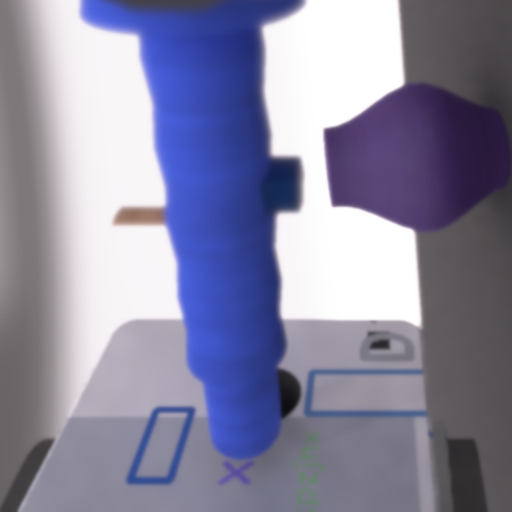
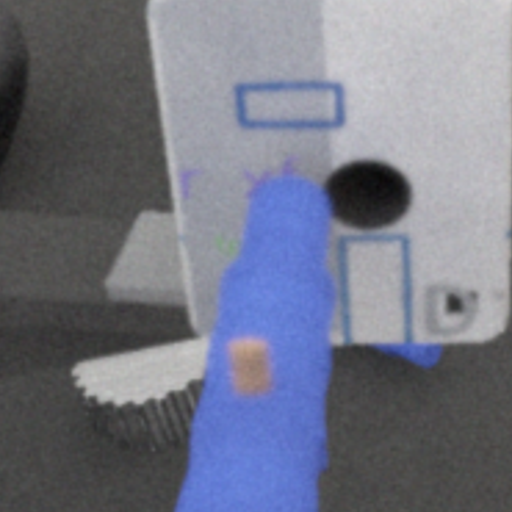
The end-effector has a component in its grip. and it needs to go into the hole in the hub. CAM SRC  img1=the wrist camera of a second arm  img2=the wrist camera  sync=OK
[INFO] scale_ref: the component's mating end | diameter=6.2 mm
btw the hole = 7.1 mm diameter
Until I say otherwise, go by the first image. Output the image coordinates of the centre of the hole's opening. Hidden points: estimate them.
(265, 394)

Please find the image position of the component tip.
(246, 429)

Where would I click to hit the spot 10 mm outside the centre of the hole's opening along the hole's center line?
(258, 315)

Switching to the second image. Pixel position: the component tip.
(290, 206)

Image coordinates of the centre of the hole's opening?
(367, 195)

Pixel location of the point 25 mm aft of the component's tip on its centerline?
(254, 466)

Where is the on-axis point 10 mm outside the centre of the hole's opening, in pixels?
(362, 281)

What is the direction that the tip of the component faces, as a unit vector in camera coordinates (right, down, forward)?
[-0.02, -0.53, 0.85]

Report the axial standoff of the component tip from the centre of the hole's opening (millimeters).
2.1 mm

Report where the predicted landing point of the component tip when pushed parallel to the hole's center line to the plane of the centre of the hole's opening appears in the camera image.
(292, 189)

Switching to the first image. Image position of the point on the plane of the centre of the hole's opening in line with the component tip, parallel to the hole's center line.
(248, 446)

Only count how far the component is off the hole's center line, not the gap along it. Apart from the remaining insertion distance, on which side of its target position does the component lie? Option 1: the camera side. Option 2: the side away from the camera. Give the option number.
1

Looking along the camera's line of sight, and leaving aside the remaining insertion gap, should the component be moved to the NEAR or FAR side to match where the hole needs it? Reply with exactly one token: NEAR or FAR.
FAR

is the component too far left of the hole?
yes

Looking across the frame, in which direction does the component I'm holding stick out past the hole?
To the left.
